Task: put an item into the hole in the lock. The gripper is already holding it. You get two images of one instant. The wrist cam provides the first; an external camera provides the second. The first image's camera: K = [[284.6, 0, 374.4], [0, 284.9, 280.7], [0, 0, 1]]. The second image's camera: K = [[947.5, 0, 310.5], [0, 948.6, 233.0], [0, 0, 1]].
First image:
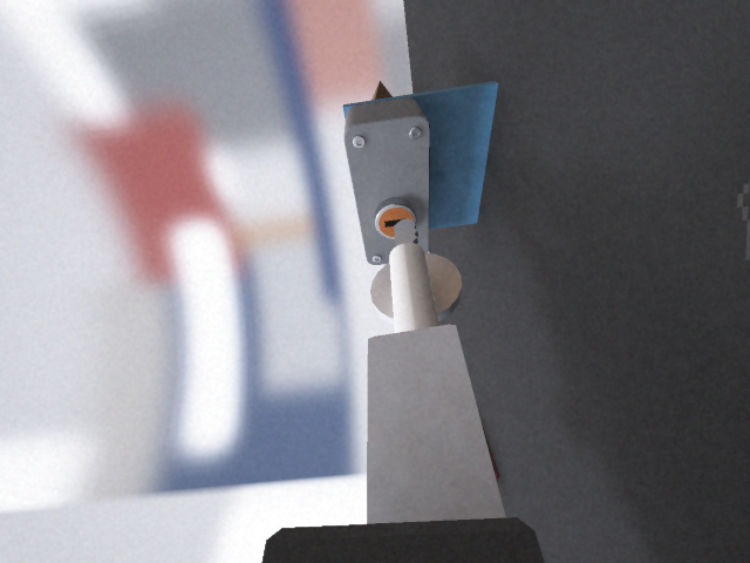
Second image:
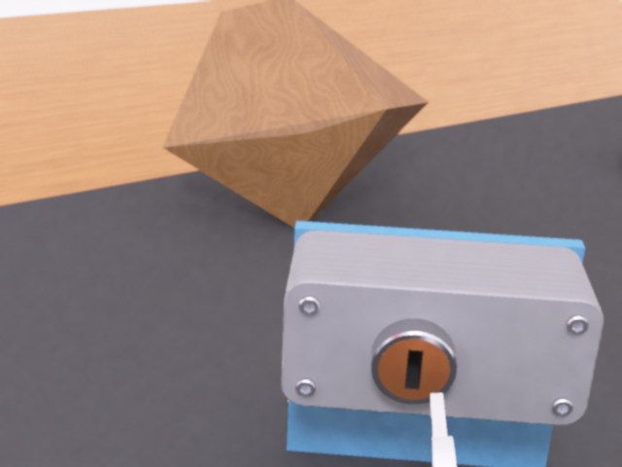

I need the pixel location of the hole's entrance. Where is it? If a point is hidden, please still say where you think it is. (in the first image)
(395, 222)
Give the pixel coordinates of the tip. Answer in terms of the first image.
(405, 221)
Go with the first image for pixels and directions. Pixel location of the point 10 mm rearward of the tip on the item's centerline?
(407, 236)
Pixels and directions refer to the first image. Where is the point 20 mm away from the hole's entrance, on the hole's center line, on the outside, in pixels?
(401, 252)
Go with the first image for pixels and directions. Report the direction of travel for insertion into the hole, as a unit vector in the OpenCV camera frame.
[-0.05, -0.70, 0.71]
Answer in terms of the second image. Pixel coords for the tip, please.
(436, 404)
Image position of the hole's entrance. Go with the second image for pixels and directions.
(413, 369)
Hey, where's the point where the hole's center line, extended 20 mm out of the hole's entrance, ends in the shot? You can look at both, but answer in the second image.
(416, 427)
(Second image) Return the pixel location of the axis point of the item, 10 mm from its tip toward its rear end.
(439, 432)
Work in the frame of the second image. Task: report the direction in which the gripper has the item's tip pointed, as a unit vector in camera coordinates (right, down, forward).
[0.07, -0.38, 0.92]
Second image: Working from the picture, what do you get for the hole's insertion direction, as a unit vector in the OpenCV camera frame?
[0.07, -0.42, 0.91]
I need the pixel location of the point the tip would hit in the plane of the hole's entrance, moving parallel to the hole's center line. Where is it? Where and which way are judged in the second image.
(435, 384)
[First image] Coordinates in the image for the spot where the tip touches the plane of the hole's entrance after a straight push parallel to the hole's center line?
(402, 212)
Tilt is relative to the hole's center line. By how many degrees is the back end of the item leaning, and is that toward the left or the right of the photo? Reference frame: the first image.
2°, toward the left.
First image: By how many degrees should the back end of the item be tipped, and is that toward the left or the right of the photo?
2°, toward the right.
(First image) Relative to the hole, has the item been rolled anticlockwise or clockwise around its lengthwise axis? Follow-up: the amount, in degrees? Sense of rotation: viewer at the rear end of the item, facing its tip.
8 degrees anticlockwise
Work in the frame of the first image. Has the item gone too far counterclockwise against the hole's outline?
Yes
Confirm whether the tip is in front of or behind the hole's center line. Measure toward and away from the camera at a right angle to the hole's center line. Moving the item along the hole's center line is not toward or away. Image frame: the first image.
In front
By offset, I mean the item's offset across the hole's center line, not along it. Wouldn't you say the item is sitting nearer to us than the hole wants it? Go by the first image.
Yes
